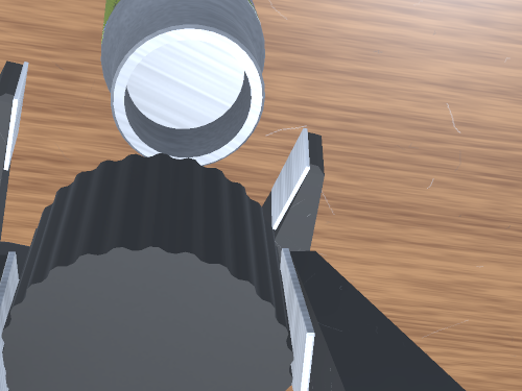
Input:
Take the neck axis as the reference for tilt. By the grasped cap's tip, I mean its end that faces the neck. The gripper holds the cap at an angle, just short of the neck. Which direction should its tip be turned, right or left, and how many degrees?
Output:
Left, 3.3 degrees

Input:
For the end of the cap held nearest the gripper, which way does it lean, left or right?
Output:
left

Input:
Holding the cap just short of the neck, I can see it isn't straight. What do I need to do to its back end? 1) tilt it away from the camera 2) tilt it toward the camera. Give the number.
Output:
1

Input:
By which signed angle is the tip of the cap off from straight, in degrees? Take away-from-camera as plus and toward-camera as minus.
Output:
+2.0°

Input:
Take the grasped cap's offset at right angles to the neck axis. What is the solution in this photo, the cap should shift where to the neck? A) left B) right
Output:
B
